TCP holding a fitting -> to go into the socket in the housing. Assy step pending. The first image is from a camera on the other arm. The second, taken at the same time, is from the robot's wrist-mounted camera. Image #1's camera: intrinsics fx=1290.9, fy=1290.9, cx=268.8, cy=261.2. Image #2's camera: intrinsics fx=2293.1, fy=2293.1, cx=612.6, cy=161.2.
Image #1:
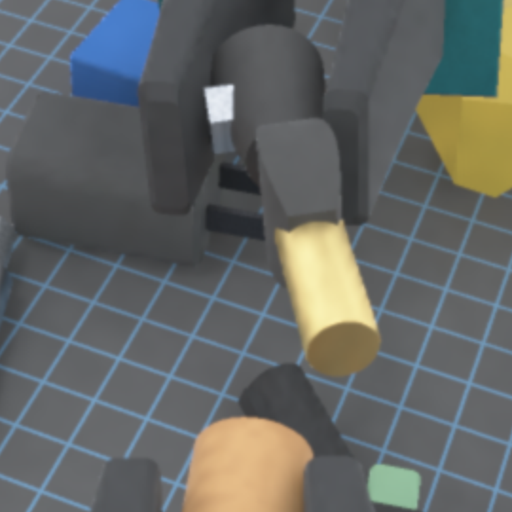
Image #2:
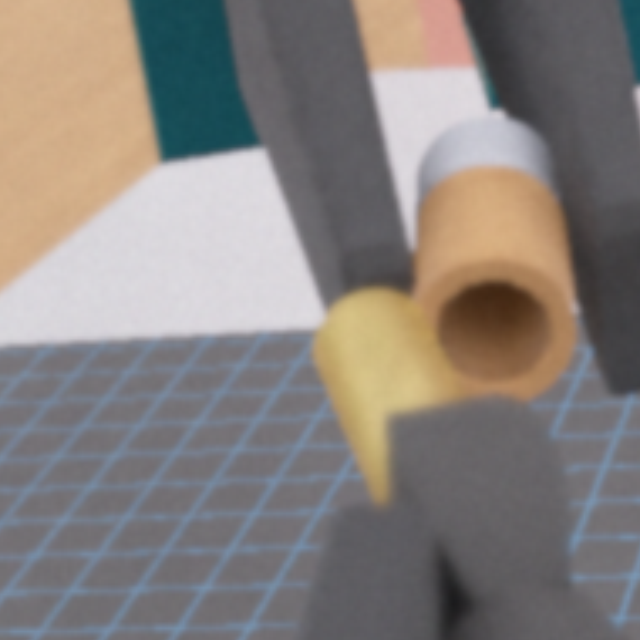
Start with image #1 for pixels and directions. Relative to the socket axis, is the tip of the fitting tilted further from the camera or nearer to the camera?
nearer
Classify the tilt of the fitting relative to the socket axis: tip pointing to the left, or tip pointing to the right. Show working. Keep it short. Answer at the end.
Tip at [343, 349]
30 mm back along its center line: [288, 161]
If it were straight, that would be at [363, 134]
The difference has a component of 71.5 px to the left
At about 9.49 px/mm, that's 71.5 / 9.49 = 7.5 mm
Its rear end leans asin(7.5 / 30) = 14° that way, so its tip points to the right
So: right
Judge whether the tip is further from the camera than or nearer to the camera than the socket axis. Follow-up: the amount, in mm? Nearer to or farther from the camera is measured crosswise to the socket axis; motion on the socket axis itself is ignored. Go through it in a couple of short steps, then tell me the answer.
Image #1: tip at [343, 349], socket at [253, 455]
Image #2: tip at [369, 338], socket at [493, 333]
Let g be the gap along the axis, d the offset away from image #1's camera, and s the offset to the right in image #1
s ≈ 6.7 mm
In image #1 it looks 10.3 mm out along the axis: 0.81 g - 0.59 d + 0.02 s = 10.3
In image #2 it looks 0.0 mm out along the axis: 0.45 g + 0.89 d + 0.11 s = 0.0
Solving: g = 8.7 mm, d = -5.2 mm
So: nearer, 5.2 mm
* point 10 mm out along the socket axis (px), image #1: [266, 367]
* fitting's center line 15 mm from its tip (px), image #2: [437, 481]
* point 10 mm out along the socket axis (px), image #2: [496, 410]
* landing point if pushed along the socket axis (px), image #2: [374, 274]
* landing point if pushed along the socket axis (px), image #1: [336, 427]
